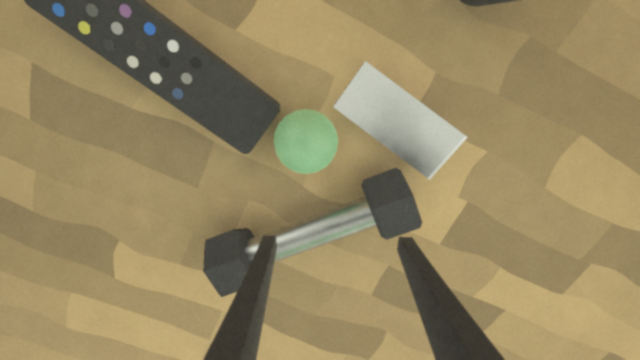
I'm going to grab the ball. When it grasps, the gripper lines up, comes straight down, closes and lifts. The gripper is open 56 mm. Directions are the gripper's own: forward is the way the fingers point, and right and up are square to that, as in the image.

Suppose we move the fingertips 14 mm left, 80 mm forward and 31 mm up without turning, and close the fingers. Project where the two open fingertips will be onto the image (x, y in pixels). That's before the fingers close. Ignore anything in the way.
(268, 135) and (352, 137)

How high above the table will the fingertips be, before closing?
27 mm

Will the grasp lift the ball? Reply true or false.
true
